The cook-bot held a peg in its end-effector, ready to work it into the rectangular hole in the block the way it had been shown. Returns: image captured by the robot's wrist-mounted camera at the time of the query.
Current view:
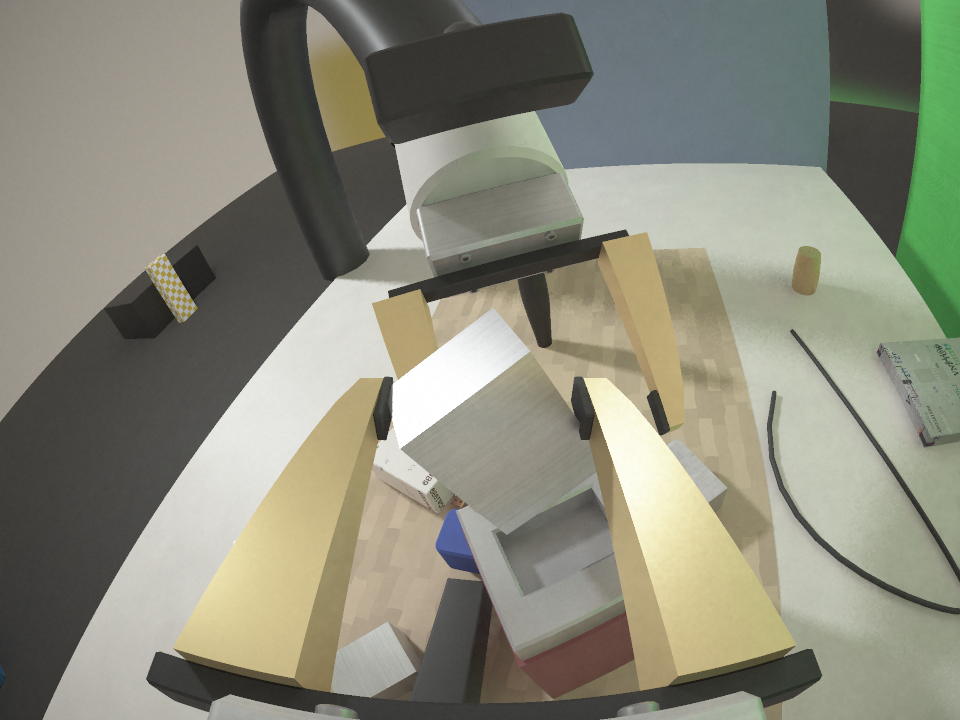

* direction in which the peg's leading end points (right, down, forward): [0.52, 0.64, 0.56]
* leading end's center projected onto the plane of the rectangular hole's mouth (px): (551, 515)

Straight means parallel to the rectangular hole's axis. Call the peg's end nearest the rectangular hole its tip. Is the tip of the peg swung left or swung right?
It's swung right.

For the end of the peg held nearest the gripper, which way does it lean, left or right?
left

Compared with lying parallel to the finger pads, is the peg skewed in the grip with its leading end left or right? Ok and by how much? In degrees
right, 31°

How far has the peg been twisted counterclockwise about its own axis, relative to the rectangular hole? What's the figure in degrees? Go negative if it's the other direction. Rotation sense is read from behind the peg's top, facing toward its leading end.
+1

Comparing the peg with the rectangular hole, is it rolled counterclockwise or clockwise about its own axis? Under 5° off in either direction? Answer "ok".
ok

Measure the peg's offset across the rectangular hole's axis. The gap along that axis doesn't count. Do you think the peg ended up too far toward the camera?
No

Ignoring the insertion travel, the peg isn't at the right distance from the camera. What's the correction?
Bring it closer to the camera.

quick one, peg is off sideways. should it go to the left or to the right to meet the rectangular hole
to the right

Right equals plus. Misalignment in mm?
-0.9 mm

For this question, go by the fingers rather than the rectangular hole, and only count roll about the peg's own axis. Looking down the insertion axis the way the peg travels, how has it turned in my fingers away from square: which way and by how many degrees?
Counterclockwise, 21 degrees

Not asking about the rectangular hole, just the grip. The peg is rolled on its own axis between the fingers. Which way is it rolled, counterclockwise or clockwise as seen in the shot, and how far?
Counterclockwise, 21°

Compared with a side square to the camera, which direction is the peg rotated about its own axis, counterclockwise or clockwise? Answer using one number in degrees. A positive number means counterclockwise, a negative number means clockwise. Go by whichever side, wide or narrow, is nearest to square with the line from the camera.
-9
